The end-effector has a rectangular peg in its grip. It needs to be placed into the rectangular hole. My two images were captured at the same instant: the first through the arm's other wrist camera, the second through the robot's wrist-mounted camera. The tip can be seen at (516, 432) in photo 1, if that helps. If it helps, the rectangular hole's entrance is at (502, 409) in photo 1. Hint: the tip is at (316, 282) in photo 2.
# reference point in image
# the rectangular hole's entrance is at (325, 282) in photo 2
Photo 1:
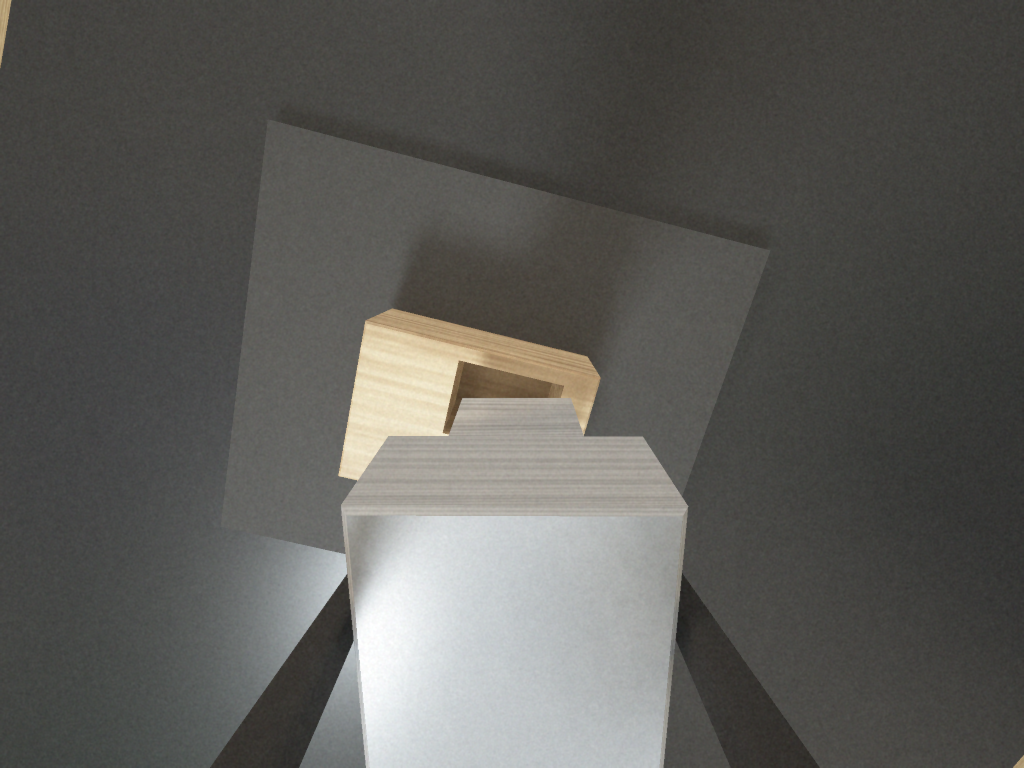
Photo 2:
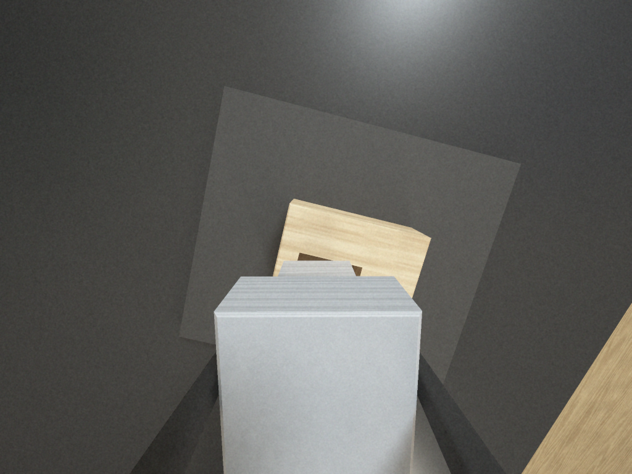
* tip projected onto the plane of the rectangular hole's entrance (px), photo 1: (516, 420)
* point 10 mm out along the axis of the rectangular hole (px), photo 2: (325, 288)
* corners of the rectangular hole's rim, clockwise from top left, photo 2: (299, 252), (362, 267), (350, 310), (288, 296)
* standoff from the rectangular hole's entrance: 12.0 mm
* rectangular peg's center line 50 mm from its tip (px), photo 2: (317, 324)
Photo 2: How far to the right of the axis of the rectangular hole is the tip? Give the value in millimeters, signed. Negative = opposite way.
-4.7
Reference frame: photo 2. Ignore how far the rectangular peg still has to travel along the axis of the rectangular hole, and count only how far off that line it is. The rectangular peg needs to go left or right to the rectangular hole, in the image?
Right
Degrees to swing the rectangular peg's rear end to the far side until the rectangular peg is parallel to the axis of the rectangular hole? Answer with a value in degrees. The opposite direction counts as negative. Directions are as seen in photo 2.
1
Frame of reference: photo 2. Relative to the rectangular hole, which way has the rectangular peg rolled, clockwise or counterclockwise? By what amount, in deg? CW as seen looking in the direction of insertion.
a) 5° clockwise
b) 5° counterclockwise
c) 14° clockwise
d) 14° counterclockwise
d
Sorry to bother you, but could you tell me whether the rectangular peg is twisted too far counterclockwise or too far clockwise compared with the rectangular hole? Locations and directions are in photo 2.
Counterclockwise
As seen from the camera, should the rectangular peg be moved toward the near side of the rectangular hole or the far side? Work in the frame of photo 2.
far
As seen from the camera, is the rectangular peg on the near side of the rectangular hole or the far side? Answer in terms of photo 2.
near
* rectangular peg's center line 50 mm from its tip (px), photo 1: (515, 508)
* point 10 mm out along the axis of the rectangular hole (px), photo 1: (501, 418)
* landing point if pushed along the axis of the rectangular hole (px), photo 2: (316, 275)
